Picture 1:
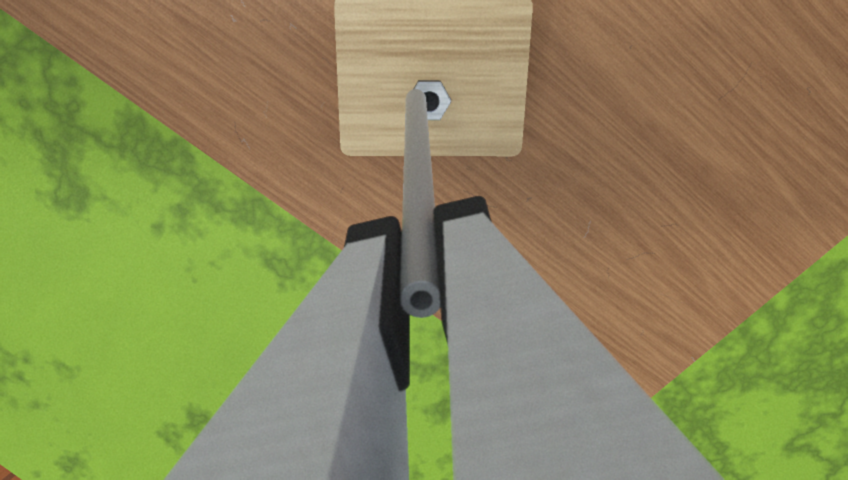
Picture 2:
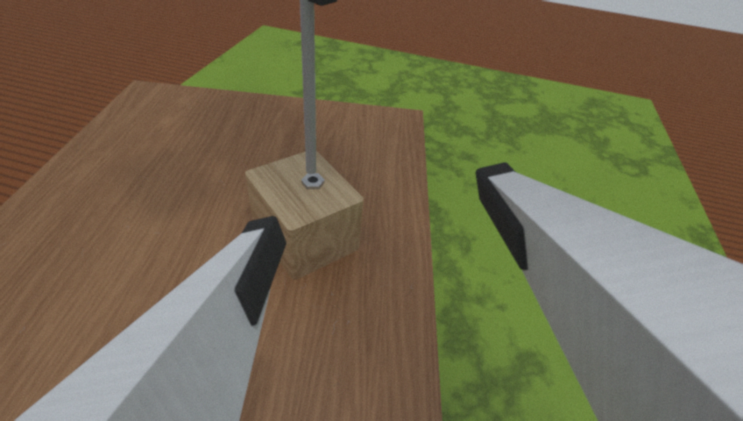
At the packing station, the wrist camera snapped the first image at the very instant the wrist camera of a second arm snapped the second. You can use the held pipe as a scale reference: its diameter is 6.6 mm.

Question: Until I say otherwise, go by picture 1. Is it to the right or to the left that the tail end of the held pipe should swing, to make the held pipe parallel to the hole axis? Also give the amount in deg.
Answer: 0 degrees
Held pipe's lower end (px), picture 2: (311, 170)
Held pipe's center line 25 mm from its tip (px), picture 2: (310, 137)
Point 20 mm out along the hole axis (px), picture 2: (312, 154)
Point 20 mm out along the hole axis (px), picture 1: (430, 117)
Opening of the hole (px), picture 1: (429, 101)
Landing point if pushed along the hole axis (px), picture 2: (311, 185)
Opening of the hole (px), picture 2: (313, 179)
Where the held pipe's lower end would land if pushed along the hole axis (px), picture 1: (415, 90)
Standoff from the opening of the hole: 11.7 mm
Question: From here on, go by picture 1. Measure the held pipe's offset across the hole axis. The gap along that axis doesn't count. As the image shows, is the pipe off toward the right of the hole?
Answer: No
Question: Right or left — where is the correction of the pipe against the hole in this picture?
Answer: Right
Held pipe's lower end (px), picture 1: (415, 99)
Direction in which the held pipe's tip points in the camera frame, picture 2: [-0.08, 0.72, 0.69]
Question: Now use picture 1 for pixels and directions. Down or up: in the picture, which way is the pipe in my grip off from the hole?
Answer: up
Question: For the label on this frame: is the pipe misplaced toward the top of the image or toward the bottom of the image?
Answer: Top
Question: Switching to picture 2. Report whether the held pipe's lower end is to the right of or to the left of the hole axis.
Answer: Left
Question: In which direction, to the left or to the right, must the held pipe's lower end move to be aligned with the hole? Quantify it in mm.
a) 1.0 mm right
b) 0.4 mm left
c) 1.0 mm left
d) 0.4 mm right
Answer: a
